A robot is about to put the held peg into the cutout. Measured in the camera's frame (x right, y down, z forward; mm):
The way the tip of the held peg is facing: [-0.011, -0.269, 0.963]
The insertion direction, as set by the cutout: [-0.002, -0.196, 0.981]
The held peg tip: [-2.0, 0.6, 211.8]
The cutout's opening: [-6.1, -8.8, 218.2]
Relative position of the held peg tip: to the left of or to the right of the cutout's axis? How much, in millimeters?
4.1 mm right
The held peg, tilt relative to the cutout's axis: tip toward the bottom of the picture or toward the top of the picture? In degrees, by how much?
4.3 degrees up
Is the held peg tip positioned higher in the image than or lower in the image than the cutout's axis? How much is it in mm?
8.0 mm lower
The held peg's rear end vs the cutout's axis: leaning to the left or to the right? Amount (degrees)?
0.5 degrees right
